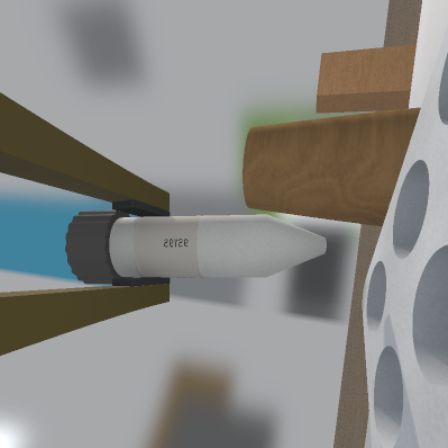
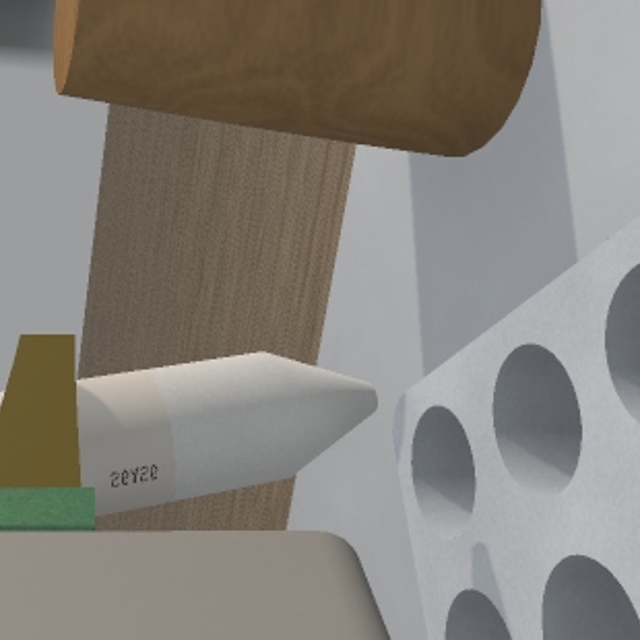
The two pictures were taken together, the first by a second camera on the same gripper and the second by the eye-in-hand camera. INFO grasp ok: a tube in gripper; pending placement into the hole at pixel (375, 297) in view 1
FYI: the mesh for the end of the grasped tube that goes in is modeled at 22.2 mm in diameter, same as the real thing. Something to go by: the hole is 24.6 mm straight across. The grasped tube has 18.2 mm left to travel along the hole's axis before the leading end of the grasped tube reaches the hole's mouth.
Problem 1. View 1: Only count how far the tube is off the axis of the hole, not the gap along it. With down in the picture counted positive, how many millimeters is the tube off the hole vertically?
-15.7 mm

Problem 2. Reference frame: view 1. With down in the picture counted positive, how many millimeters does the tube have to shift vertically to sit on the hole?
15.7 mm

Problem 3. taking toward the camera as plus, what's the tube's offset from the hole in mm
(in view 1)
+1.0 mm

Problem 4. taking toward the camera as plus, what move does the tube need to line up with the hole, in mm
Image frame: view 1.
-1.0 mm

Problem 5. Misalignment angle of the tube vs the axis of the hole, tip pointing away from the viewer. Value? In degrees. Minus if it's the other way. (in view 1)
10

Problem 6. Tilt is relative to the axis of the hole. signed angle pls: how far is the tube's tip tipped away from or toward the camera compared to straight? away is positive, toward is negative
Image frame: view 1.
+10°

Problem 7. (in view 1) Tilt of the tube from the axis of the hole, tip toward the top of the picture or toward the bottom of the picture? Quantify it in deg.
up, 6 deg

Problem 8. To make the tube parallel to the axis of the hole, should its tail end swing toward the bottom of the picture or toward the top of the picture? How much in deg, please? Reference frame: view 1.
up, 6 deg
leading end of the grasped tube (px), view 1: (324, 245)
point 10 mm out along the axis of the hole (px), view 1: (343, 293)
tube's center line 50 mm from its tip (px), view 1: (184, 246)
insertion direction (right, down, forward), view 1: [0.95, 0.11, -0.28]
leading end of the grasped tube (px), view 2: (369, 397)
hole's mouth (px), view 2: (441, 471)
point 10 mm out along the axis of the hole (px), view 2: (392, 470)
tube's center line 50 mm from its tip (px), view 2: (112, 442)
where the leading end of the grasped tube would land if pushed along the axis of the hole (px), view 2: (460, 400)
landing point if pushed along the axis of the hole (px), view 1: (382, 250)

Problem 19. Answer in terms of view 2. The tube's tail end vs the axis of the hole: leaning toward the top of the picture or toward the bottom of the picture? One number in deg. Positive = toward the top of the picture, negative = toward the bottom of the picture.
-11

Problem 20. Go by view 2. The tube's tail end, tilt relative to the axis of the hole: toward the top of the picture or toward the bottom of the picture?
down
